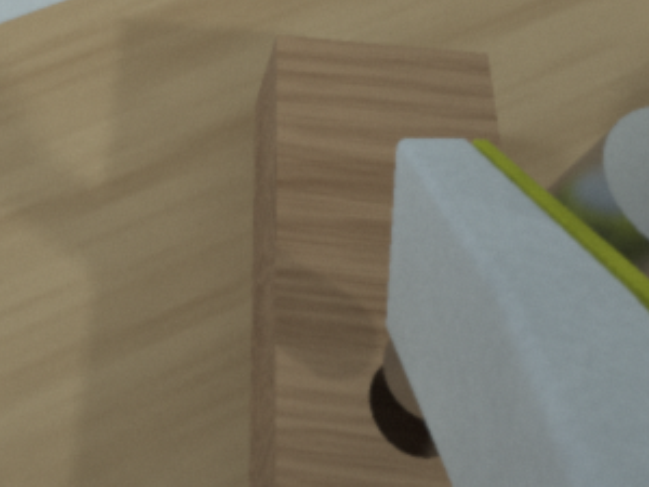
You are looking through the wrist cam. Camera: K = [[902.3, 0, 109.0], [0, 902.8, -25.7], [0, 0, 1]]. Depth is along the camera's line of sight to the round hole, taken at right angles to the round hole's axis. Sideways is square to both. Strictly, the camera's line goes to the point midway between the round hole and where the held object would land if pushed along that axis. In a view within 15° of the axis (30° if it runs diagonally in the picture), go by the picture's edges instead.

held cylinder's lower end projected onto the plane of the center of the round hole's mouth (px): (408, 383)
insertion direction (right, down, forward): [0.00, 0.54, 0.84]
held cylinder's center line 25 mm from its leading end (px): (498, 321)
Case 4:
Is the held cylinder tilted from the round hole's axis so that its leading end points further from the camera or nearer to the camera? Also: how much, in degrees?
0.8 deg nearer
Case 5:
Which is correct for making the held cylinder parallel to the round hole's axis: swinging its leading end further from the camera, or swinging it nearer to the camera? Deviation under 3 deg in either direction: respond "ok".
ok
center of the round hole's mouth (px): (416, 404)
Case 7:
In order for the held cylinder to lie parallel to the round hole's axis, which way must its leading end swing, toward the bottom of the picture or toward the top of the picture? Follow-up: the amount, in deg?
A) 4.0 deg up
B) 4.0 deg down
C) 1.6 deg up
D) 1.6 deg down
C
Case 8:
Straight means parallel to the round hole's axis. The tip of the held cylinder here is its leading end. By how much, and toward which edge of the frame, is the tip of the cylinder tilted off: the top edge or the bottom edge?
1.6° toward the bottom edge
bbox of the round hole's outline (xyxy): [369, 354, 465, 458]
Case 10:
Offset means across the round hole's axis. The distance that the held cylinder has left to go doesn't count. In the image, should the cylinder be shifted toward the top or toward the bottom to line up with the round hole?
Toward the bottom
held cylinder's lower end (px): (430, 370)
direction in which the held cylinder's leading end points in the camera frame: [0.00, 0.57, 0.82]
